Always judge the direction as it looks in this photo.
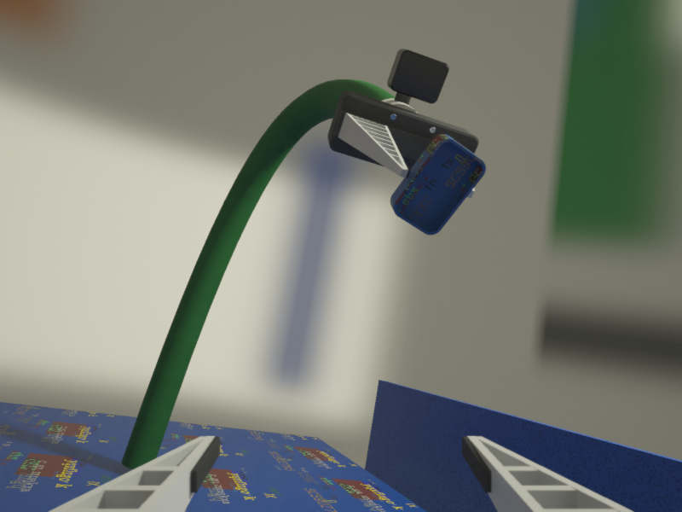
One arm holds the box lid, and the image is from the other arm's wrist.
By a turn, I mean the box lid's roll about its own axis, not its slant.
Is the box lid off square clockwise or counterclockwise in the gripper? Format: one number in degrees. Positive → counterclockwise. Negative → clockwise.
-16
